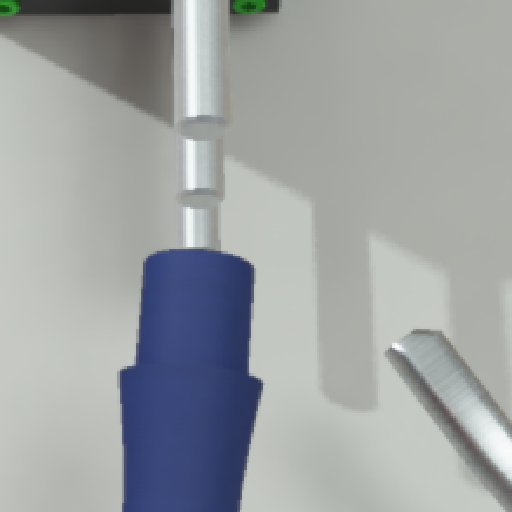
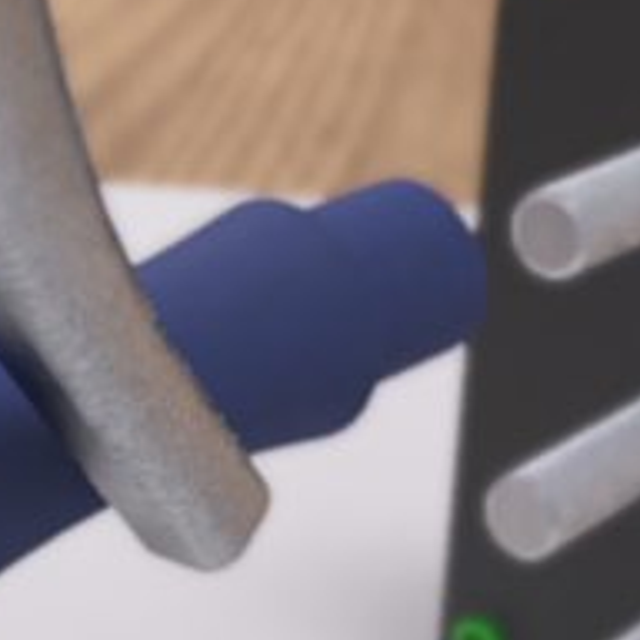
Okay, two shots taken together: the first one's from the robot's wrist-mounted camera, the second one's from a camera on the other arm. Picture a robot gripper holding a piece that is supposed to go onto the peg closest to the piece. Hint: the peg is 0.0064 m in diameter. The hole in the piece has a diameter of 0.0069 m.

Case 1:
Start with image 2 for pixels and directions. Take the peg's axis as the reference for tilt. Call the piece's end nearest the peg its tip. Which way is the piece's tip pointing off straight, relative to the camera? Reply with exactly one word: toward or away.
toward
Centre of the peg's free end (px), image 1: [203, 132]
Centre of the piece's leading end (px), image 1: [199, 263]
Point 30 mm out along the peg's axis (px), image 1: [207, 390]
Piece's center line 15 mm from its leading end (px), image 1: [189, 399]
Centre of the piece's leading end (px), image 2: [414, 266]
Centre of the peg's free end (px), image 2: [547, 235]
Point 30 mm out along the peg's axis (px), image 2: [297, 341]
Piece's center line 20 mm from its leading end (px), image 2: [205, 352]
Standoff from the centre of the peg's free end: 16 mm
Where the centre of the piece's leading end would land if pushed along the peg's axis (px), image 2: [540, 214]
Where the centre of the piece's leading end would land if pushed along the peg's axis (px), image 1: [197, 127]
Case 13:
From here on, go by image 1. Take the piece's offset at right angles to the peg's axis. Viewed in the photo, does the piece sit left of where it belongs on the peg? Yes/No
Yes
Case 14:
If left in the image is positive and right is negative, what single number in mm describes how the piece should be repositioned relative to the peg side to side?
-1 mm
